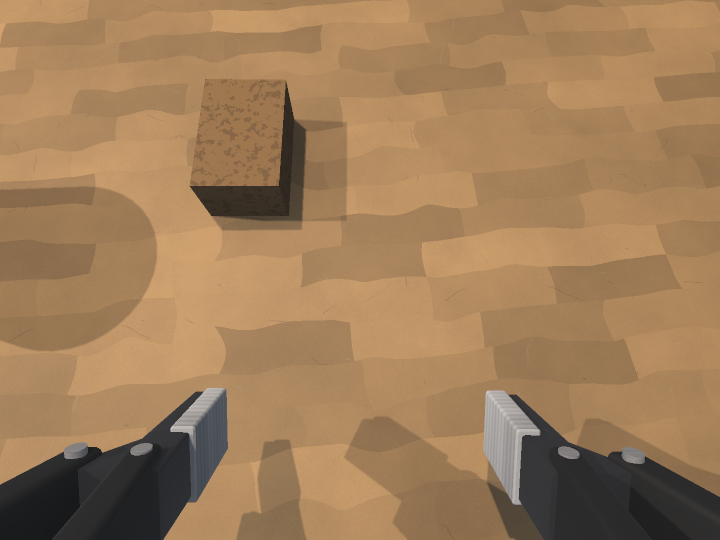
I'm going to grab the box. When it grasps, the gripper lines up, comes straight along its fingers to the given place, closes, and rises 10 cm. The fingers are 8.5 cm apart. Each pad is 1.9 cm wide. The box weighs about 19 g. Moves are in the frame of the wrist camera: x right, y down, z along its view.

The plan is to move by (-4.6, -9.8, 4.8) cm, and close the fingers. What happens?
The fingers miss it, and close on air.

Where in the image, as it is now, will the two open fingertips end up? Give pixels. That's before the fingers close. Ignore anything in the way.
(158, 160) and (349, 162)
